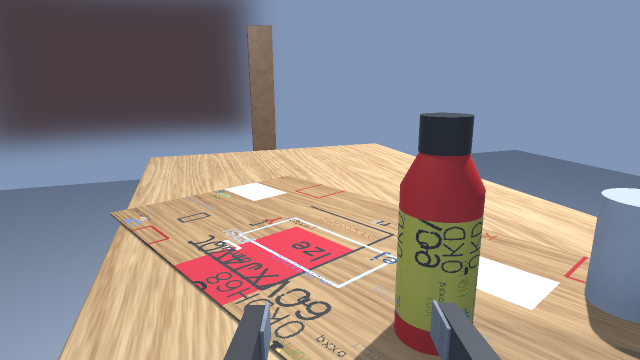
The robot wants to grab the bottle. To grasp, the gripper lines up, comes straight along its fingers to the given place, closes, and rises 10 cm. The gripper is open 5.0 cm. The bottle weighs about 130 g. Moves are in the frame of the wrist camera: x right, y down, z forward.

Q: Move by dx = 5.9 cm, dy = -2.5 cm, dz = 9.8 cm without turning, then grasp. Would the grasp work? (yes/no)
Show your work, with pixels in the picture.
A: Open fingertips: (398, 213) and (487, 212)
Their height above the table: 7.9 cm
Way in: clear.
The fingers overlap it by 1.8 cm from their tips.
Width at the pads: 4.4 cm
Once gripped, the pads press on it about 15° from head-on.
Weight: about 130 g
Center of mass: (437, 244)
The pads can hold that.
Answer: yes

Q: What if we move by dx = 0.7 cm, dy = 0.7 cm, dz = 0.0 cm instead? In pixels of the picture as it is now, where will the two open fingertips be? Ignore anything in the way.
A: (291, 341) and (452, 339)

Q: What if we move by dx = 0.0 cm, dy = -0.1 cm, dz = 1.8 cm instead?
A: (276, 298) and (416, 296)

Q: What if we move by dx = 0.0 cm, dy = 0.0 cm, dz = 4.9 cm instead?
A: (284, 280) and (399, 278)

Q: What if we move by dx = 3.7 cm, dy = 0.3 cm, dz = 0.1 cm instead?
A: (390, 327) and (549, 325)
